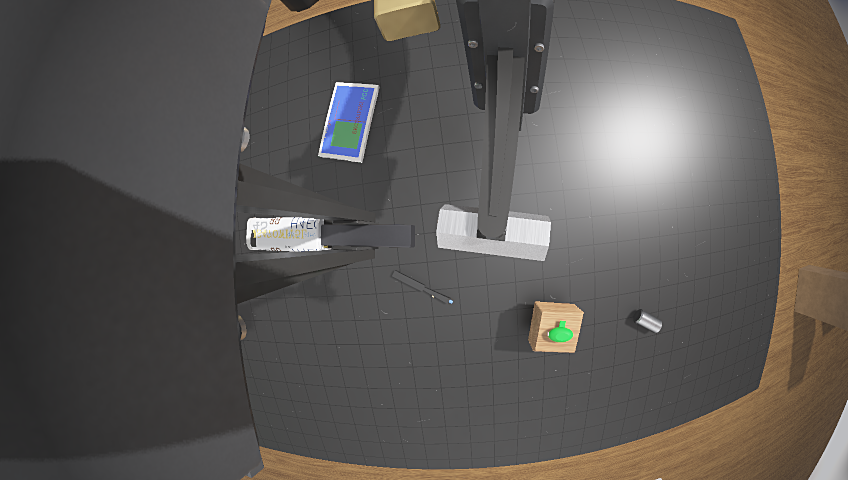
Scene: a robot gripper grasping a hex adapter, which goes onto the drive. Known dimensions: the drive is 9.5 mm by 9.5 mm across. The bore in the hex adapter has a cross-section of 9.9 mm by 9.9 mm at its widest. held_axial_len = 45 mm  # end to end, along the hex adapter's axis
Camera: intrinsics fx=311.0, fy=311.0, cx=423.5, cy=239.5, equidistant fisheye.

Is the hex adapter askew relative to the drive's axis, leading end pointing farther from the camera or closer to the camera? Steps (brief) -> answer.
If it were straight, the hex adapter would be seen about 84° from end-on
It's seen about 79° from end-on
Its rear end leans 84 - 79 = 5° closer to the camera, so its leading end points farther from the camera
Answer: farther
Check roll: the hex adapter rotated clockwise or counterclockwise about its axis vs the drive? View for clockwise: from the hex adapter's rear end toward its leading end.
clockwise
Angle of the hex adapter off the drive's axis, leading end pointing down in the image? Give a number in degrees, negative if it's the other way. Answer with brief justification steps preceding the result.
Leading end at [440, 225]
30 mm back along its center line: [511, 233]
If it were straight, that would be at [511, 226]
The difference has a component of 7.2 px down in the image
At about 2.4 px/mm, that's 7.2 / 2.4 = 3.0 mm
Its rear end leans asin(3.0 / 30) = 6° that way, so its leading end points up in the image
Answer: -6
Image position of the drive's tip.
[413, 236]
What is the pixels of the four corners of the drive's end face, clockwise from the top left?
[411, 224], [415, 225], [414, 247], [410, 247]
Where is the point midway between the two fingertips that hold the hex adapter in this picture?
[490, 243]
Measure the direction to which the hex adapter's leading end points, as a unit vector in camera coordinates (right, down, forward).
[-0.96, -0.12, 0.25]
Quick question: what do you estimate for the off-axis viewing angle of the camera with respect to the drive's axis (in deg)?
79
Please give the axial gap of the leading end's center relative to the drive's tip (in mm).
11.7
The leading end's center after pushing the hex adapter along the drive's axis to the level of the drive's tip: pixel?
[413, 225]
